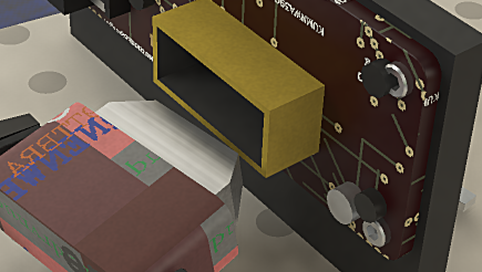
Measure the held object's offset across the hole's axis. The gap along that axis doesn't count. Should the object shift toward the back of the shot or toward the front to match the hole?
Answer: Toward the front

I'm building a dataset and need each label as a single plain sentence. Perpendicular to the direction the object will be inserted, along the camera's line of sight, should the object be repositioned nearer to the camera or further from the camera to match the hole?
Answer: It should be repositioned nearer to the camera.

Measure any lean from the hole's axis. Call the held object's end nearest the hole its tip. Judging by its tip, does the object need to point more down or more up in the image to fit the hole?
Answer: down

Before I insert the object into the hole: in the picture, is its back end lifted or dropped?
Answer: Dropped

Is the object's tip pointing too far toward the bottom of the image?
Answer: No

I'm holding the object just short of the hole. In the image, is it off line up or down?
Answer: down

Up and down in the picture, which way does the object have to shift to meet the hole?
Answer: Up
